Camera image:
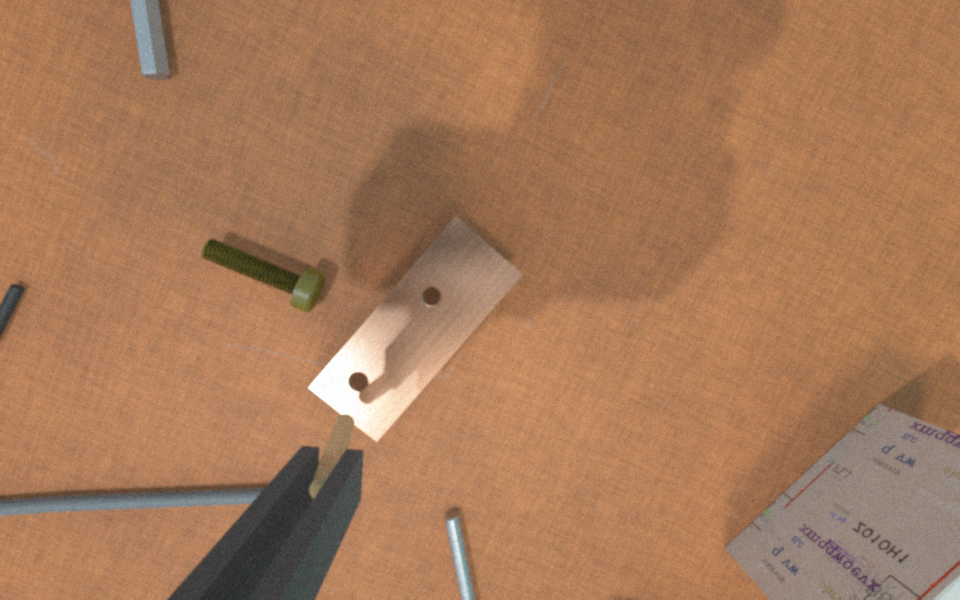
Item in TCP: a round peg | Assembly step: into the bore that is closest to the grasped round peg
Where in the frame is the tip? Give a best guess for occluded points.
(345, 422)
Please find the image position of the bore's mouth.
(358, 381)
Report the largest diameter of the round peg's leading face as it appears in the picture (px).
19 px
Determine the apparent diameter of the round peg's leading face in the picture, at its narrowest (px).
18 px
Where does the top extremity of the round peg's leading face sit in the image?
(344, 413)
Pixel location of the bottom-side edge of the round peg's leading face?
(345, 431)
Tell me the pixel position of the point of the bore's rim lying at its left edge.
(349, 381)
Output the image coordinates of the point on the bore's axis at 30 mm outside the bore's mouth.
(338, 410)
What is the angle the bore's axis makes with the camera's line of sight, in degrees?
19°
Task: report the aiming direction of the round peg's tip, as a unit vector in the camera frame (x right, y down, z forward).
[-0.14, -0.13, 0.98]
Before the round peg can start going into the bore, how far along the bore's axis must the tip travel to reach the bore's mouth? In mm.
13.9 mm
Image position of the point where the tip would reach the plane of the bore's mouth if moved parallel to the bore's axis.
(353, 408)
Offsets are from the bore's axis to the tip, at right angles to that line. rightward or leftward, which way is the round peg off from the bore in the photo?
leftward
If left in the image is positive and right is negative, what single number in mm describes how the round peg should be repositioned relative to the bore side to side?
-1.8 mm
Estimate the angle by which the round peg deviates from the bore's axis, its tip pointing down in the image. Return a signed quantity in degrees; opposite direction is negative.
-1
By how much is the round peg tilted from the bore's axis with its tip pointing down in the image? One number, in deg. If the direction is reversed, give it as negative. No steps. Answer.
-1
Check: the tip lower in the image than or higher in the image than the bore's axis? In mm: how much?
lower, 9.7 mm
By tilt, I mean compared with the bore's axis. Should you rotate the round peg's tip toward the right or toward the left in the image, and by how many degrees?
Toward the right, 5°
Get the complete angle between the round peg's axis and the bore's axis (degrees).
5°
